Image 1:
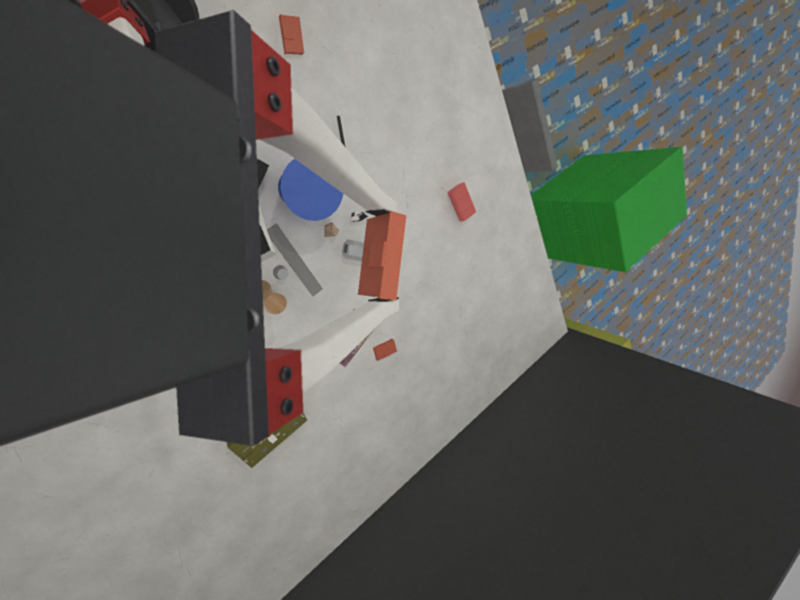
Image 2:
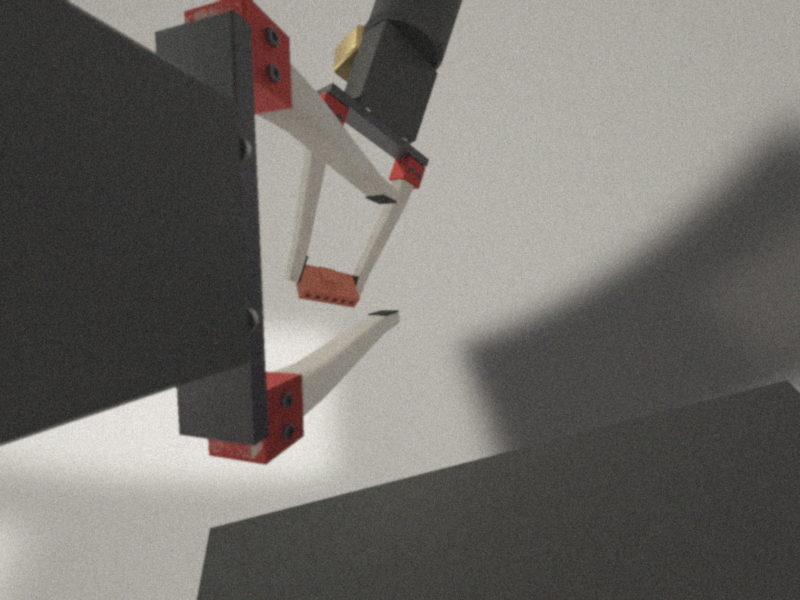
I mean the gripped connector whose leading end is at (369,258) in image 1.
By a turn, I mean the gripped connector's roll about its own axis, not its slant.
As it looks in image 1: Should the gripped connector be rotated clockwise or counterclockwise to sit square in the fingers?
Counterclockwise
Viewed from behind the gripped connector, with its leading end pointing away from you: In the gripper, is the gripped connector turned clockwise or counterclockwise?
Clockwise
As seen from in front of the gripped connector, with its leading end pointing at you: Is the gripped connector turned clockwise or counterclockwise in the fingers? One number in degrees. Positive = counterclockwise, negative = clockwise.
9.4
